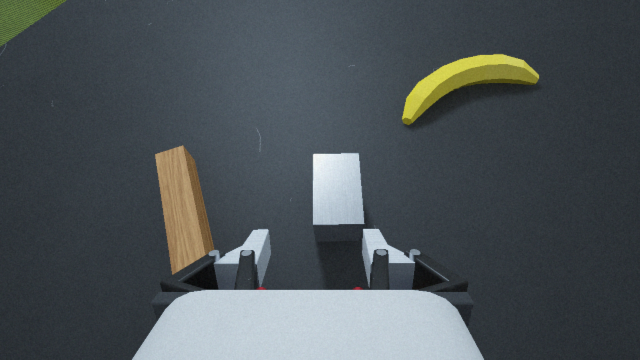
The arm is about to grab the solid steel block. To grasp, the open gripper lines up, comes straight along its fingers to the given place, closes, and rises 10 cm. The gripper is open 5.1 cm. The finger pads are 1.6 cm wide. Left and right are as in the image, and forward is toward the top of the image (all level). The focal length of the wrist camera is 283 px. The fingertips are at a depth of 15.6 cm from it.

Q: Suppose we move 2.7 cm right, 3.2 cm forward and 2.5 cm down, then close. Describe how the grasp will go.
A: A finger hits the solid steel block on the way in.

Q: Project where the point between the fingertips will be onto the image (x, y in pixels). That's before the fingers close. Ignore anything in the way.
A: (358, 205)

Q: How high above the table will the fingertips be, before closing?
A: 2.7 cm

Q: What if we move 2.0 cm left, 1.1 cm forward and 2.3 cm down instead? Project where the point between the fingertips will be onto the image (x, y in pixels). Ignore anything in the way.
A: (286, 235)

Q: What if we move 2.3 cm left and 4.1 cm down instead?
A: (284, 259)
